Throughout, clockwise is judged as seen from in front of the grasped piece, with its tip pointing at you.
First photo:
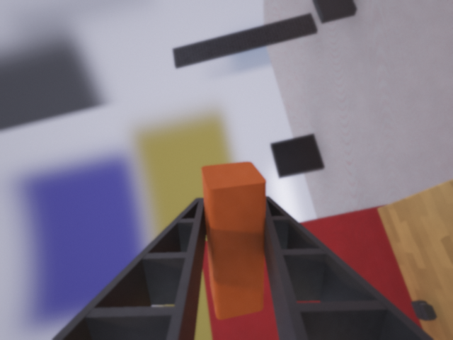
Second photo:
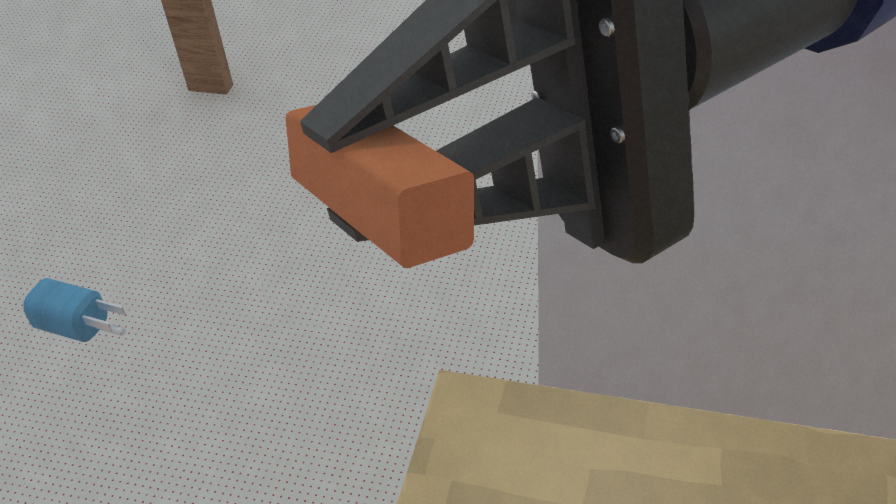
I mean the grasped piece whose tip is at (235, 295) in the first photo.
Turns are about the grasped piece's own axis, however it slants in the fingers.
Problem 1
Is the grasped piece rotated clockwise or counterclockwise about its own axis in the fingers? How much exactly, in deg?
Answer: 12.0° clockwise
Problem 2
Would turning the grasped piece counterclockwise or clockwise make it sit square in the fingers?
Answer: Counterclockwise
